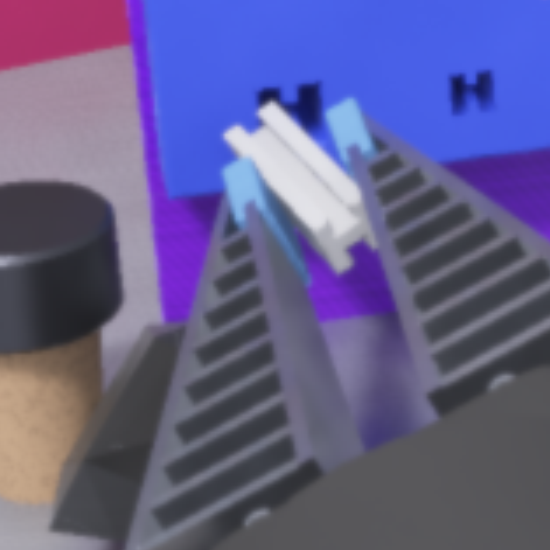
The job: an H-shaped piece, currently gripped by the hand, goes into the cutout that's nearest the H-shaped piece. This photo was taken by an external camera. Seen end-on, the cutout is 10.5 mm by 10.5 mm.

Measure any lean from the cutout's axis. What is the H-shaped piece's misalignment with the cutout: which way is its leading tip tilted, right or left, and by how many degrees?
Left, 12.0 degrees
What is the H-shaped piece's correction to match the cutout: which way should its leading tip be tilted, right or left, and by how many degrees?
Right, 12.0 degrees
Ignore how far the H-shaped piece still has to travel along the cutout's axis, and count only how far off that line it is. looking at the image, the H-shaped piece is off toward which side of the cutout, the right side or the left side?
the left side
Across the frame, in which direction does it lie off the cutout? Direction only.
left
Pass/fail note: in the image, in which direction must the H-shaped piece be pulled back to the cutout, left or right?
Right
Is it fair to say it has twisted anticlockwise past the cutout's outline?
Yes
